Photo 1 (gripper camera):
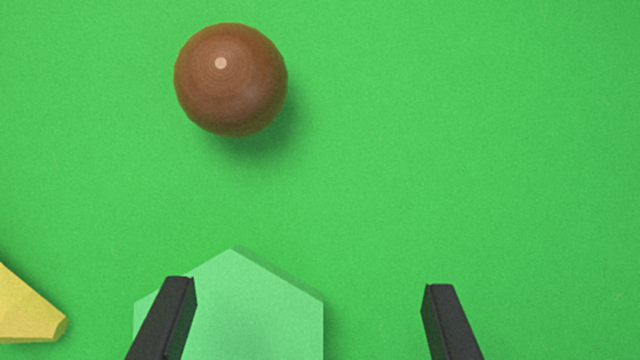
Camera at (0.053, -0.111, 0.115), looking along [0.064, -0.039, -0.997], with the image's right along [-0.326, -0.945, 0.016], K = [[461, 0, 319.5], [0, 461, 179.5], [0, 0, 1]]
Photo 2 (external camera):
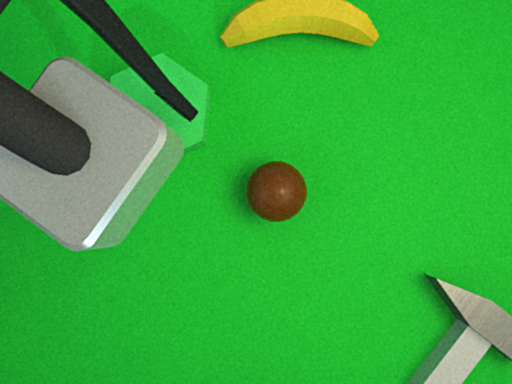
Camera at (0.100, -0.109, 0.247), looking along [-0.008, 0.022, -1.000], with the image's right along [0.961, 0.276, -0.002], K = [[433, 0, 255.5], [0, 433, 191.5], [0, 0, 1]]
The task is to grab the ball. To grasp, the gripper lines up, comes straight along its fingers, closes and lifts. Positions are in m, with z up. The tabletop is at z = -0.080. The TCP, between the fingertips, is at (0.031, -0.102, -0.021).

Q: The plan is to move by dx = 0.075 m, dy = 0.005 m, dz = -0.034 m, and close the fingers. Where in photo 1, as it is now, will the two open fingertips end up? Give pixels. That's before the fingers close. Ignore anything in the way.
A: (145, 87) and (321, 93)

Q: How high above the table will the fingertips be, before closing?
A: 0.025 m

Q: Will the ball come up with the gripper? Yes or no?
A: Yes
